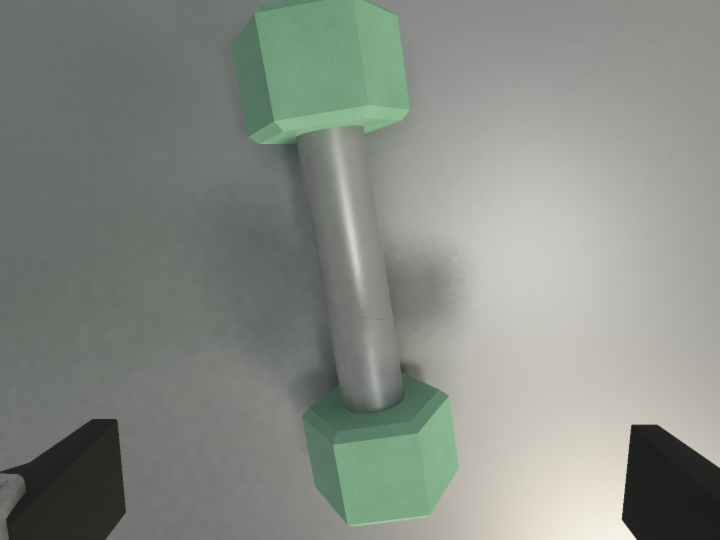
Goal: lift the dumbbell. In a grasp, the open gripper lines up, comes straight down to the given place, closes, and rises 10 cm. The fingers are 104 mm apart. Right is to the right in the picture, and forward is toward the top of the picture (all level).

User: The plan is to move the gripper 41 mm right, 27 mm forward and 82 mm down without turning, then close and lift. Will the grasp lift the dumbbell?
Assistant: No

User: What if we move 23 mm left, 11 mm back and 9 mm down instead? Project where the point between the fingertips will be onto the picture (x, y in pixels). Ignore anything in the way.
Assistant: [271, 488]

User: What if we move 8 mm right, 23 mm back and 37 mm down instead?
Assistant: [399, 471]

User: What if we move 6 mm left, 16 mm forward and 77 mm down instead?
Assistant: [354, 305]
